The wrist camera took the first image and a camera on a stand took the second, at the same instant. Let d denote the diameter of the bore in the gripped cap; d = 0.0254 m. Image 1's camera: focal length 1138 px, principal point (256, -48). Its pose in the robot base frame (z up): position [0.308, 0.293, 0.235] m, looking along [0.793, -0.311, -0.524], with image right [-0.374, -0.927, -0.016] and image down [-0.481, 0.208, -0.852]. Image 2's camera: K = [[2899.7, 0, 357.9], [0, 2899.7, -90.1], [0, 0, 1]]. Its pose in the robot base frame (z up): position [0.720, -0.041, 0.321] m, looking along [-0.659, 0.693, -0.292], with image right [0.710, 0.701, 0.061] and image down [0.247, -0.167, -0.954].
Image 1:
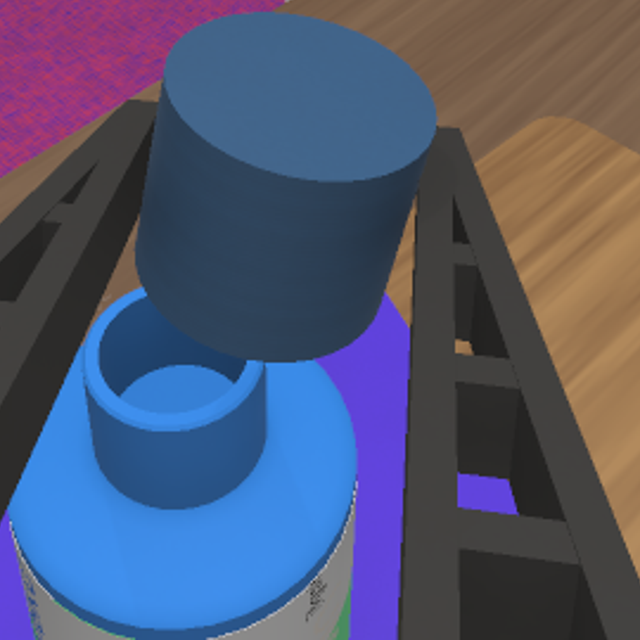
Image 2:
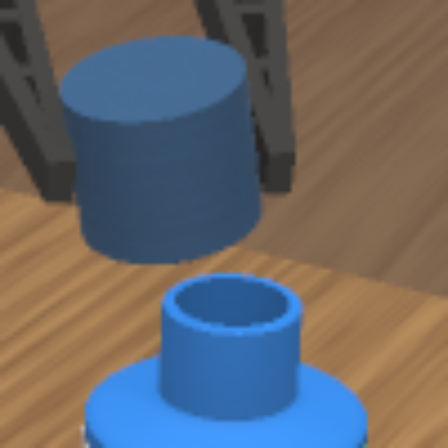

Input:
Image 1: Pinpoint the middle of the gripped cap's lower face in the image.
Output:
(259, 263)
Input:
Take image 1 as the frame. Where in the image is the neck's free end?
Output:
(173, 348)
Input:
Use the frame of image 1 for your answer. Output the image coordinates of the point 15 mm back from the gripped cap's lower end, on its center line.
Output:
(282, 166)
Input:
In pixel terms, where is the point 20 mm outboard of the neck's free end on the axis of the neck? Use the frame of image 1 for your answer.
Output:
(164, 235)
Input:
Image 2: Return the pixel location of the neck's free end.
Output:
(232, 301)
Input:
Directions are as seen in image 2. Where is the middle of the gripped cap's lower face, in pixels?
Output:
(172, 218)
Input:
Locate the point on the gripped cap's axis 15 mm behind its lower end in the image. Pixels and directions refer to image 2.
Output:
(160, 138)
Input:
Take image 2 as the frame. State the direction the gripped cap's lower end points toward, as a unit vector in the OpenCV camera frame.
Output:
[0.10, 0.91, 0.40]
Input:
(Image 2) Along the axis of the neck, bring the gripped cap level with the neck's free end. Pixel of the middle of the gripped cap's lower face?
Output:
(168, 307)
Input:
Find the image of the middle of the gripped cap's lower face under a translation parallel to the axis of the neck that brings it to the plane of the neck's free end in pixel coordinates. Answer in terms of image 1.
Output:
(261, 352)
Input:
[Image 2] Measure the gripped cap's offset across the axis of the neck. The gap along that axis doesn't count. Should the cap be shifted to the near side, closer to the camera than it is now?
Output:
No
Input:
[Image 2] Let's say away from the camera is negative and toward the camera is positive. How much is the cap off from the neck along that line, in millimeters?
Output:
+3.4 mm
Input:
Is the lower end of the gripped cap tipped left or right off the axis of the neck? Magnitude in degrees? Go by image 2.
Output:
Right, 9°
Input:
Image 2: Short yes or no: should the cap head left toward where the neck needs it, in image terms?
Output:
No
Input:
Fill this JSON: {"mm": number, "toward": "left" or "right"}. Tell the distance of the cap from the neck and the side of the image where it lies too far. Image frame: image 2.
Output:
{"mm": 10.6, "toward": "left"}
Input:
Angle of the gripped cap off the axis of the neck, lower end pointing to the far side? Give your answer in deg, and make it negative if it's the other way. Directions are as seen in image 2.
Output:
6
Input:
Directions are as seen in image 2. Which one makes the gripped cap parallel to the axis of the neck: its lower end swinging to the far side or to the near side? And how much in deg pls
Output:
Near side, 6°
